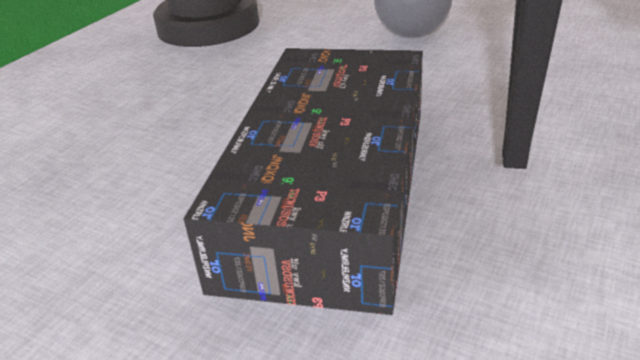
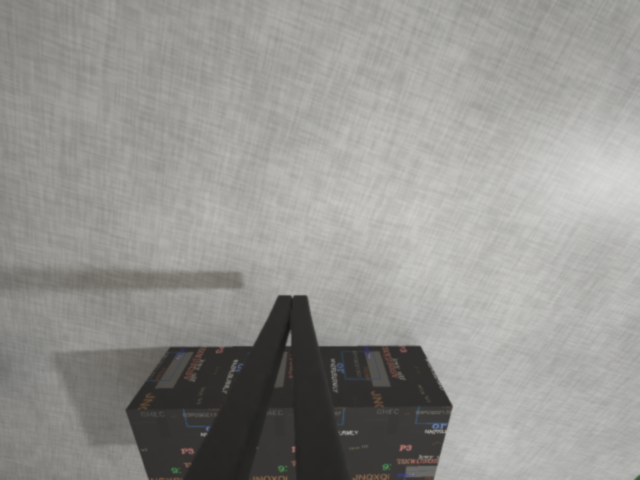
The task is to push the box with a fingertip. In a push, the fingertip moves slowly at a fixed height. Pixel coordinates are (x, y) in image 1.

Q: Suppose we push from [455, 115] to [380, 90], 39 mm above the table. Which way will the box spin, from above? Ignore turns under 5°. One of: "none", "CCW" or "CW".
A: CCW
